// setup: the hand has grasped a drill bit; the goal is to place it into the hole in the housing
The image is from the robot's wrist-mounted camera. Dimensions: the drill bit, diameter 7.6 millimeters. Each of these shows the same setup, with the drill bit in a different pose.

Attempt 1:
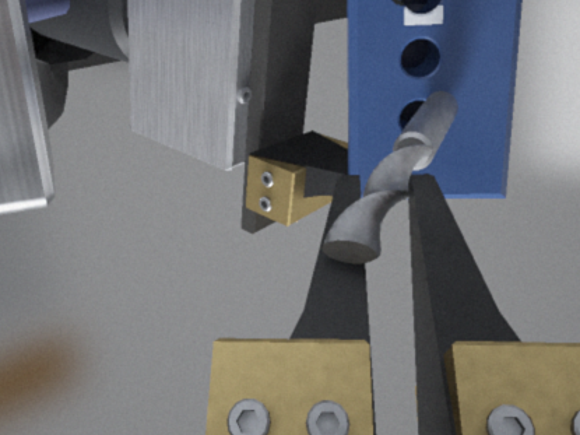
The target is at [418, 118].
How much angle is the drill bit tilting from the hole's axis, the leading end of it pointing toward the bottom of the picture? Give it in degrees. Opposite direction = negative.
-6
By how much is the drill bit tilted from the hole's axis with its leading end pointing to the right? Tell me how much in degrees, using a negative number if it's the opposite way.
20
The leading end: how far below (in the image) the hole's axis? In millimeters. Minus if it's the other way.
-3.4
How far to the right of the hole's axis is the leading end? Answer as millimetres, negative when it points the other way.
4.7
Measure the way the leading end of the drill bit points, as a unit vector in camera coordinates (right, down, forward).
[0.42, -0.38, 0.82]
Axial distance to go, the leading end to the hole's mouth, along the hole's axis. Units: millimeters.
1.6 mm

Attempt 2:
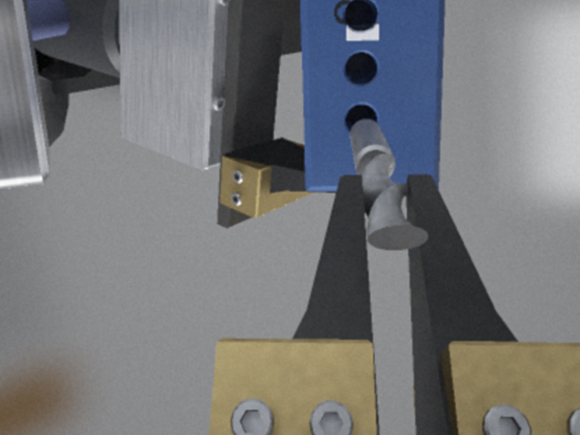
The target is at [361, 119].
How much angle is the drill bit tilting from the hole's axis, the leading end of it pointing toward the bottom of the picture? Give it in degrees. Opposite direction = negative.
0
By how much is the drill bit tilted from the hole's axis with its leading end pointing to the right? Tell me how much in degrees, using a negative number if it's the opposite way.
0
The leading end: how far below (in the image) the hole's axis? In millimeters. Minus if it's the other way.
0.0
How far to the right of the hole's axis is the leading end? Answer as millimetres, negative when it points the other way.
0.0
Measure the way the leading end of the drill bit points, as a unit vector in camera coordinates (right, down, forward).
[0.09, -0.26, 0.96]
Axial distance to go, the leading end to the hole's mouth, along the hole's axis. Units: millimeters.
Can't tell exactly when looking along the axis: about 6 to 23 mm. A side view would help.

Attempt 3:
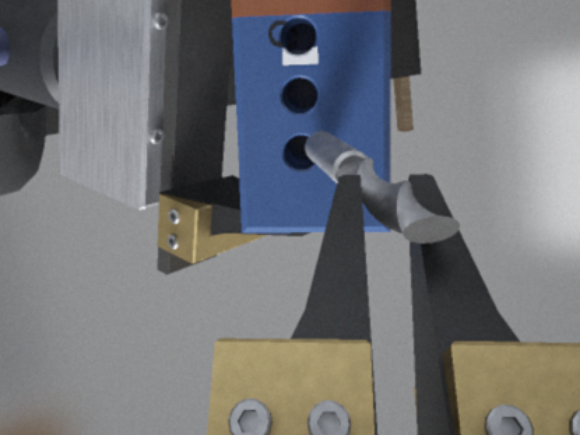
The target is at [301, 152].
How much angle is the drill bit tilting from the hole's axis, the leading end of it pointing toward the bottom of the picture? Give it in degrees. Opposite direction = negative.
-1
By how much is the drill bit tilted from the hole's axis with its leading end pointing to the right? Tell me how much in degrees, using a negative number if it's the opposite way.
-13
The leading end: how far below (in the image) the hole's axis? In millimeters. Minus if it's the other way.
-2.0
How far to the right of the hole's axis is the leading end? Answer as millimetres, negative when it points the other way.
4.7
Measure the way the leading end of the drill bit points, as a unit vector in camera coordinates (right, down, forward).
[-0.14, -0.20, 0.97]
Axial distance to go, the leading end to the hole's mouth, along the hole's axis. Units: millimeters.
Can't tell exactly when looking along the axis: about 0 to 4 mm. A side view would help.

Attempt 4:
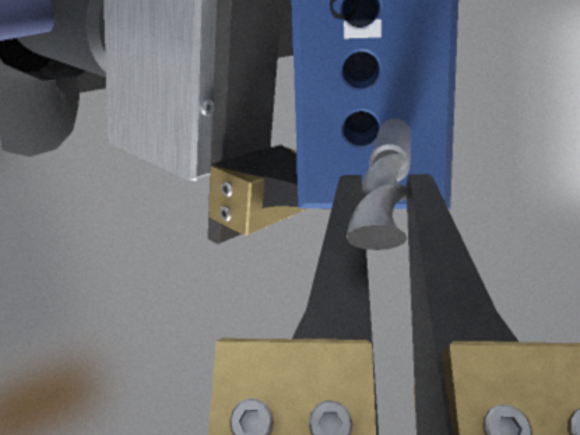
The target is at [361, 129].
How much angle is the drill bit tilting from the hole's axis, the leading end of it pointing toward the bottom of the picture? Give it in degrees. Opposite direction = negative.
0
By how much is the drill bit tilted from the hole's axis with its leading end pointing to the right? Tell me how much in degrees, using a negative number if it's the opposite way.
6
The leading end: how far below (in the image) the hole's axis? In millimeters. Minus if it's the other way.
0.8
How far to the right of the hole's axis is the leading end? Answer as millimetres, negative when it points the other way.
8.0
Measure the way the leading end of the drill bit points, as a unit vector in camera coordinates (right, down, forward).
[0.23, -0.26, 0.94]
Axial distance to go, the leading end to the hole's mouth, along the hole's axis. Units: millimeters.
Can't tell exactly when looking along the axis: about 0 to 2 mm. A side view would help.

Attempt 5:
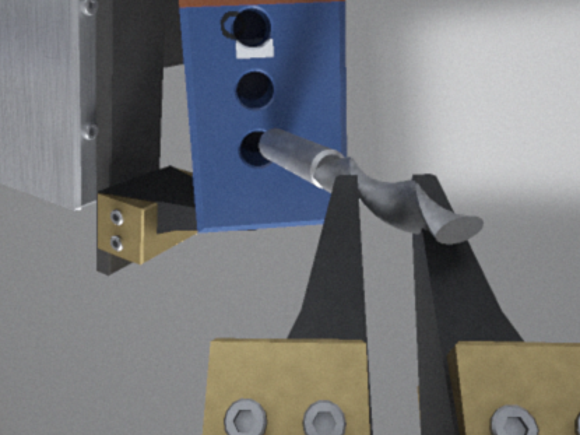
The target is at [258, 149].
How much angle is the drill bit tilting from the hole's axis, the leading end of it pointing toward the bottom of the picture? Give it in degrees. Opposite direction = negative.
1
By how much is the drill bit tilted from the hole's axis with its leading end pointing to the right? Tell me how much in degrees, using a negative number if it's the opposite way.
-16
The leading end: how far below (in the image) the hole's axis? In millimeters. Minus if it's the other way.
-1.5
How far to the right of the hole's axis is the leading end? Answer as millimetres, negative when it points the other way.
3.5
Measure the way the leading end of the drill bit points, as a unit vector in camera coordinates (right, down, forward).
[-0.37, -0.21, 0.91]
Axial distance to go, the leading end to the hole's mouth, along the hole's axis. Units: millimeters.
Can't tell exactly when looking along the axis: about 0 to 3 mm. A side view would help.

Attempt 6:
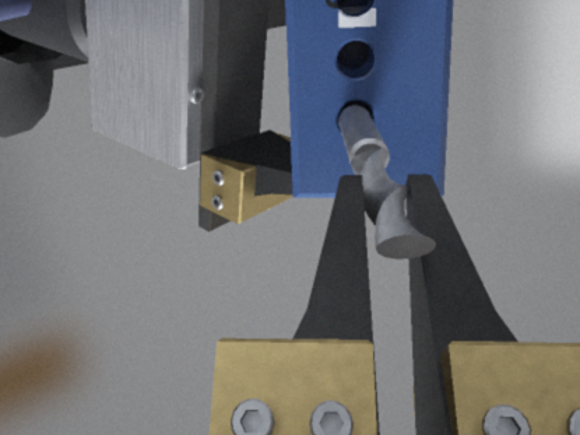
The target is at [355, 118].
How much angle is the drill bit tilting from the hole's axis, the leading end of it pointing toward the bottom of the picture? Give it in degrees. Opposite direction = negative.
-1
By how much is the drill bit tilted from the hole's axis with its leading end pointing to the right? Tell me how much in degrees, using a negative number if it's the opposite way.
-3
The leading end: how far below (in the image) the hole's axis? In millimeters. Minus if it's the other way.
0.3
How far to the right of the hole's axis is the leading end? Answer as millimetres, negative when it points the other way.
-0.4
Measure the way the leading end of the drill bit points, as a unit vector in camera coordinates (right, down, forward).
[0.03, -0.32, 0.95]
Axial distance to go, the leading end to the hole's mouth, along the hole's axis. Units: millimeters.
Can't tell exactly when looking along the axis: about 0 to 2 mm. A side view would help.

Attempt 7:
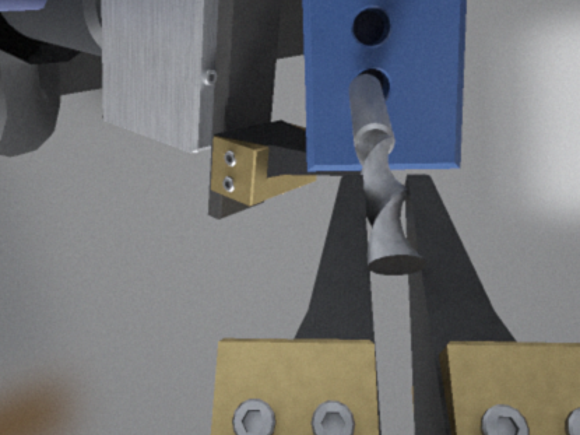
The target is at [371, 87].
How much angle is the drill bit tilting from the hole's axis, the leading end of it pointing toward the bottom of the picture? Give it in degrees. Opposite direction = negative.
-15
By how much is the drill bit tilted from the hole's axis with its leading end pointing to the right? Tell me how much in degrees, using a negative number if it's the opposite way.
-1
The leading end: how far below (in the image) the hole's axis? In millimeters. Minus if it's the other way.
0.1
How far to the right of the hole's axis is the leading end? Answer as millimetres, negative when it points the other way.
-1.8
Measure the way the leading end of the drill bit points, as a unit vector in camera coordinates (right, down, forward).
[0.07, -0.47, 0.88]
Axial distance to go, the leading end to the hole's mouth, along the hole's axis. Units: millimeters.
Can't tell exactly when looking along the axis: about 0 to 5 mm. A side view would help.

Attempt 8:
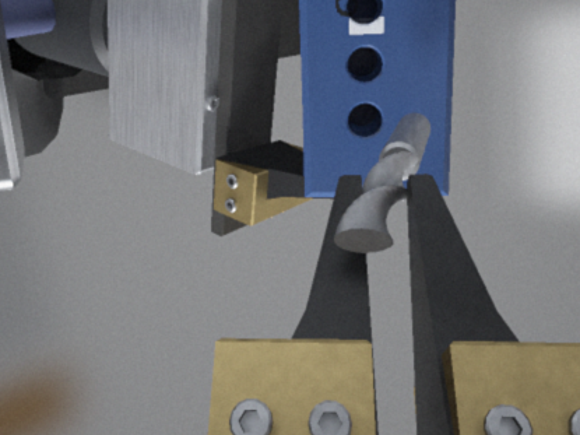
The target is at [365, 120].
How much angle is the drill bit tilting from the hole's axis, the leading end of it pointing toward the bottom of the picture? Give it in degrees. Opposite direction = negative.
-3
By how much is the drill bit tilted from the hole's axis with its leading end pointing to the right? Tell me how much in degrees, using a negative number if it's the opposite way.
13
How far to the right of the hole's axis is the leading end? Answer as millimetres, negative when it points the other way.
11.0
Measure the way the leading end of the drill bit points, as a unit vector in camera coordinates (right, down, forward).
[0.32, -0.28, 0.90]
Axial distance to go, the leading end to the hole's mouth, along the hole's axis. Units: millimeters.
Can't tell exactly when looking along the axis: about 0 to 12 mm. A side view would help.
